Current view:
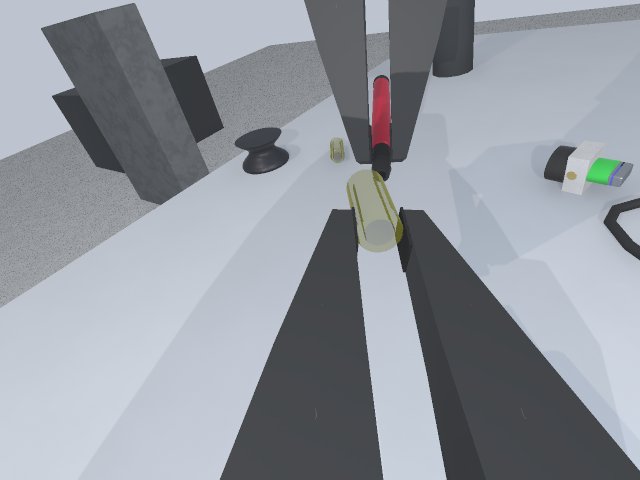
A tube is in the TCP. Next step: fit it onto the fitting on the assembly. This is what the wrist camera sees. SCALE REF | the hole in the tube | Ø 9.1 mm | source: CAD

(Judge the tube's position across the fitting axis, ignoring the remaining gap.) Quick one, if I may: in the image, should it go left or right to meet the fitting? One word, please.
right

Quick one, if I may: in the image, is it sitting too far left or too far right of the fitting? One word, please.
left

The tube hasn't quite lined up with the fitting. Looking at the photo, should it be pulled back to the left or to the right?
It should be pulled back to the right.

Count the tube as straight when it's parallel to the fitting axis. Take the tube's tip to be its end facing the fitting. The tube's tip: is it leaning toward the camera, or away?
away

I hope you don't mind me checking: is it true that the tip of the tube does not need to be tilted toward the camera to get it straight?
No

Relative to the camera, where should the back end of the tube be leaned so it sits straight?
Away from the camera

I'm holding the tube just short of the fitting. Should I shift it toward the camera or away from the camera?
I should shift it away from the camera.

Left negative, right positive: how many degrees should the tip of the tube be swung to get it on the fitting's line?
9°

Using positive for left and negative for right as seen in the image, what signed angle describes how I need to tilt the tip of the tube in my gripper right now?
-9°
